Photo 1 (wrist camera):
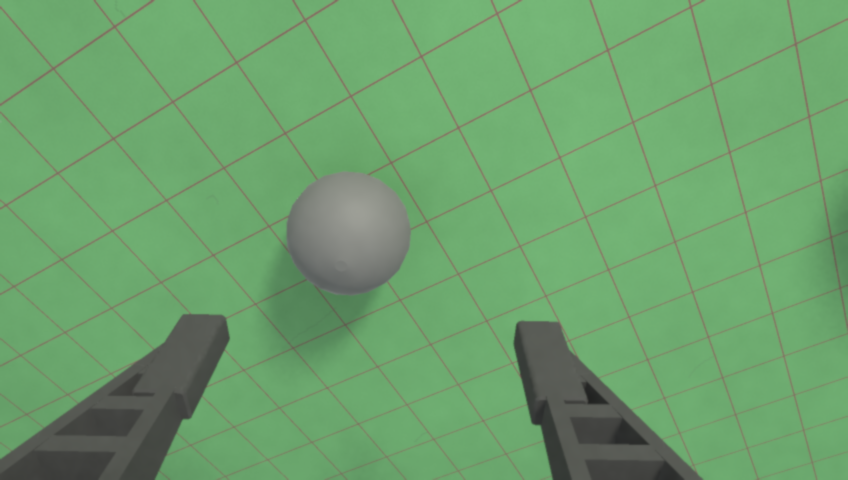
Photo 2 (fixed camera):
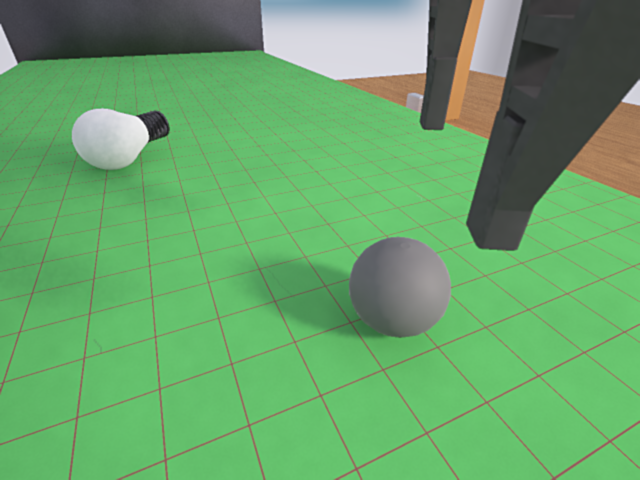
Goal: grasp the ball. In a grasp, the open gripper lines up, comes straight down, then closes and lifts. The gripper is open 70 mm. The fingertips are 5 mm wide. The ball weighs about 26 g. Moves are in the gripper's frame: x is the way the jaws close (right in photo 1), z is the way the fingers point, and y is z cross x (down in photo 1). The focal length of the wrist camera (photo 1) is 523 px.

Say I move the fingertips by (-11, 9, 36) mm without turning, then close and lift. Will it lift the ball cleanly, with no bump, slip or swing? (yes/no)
no

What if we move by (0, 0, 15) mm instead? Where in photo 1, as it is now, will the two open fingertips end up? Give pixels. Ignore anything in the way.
(246, 291) and (505, 297)

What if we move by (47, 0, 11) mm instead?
(421, 303) and (683, 309)

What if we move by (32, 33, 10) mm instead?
(365, 398) and (603, 402)
